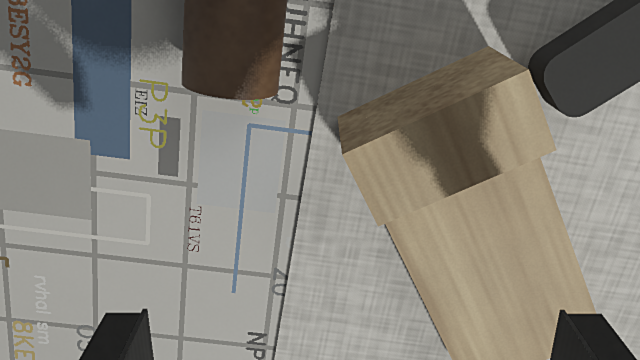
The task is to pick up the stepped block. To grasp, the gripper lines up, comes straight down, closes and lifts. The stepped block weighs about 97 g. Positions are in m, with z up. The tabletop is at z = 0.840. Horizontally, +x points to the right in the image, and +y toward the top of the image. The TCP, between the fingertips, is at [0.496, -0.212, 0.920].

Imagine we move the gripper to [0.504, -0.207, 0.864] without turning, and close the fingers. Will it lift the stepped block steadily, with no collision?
No

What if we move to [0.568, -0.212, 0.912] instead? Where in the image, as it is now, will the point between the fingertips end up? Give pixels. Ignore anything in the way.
[611, 316]

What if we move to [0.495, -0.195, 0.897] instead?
[347, 234]
